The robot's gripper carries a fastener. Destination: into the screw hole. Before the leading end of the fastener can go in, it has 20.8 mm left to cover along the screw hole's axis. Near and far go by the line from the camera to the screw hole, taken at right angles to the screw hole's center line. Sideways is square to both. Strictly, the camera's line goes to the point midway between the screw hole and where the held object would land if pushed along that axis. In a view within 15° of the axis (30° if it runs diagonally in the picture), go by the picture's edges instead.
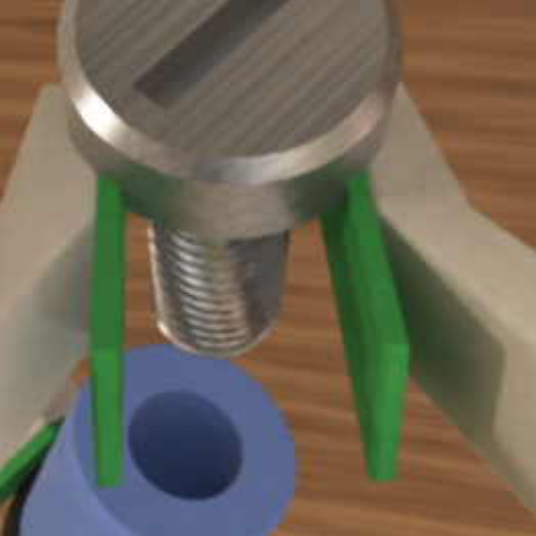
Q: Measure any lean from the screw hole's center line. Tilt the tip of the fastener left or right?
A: Left
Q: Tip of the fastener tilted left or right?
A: Right
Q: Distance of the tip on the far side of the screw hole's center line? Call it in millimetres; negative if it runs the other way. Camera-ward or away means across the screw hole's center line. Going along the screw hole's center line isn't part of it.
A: +1.1
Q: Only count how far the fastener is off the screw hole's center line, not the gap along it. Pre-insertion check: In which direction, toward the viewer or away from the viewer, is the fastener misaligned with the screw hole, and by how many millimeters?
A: Away from the viewer, 1.1 mm
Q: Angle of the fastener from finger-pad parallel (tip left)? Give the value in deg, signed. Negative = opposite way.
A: 0
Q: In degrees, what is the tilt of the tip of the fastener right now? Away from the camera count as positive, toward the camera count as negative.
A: +16°
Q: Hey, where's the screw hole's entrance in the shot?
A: [186, 443]
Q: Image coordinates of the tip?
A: [215, 301]
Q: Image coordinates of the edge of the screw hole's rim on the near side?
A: [159, 489]
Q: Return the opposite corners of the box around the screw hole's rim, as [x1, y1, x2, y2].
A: [128, 390, 243, 500]
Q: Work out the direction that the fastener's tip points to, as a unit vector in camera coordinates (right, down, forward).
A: [-0.01, 0.50, 0.86]
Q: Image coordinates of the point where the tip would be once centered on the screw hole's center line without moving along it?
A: [254, 337]
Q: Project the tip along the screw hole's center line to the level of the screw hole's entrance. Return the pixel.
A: [152, 411]
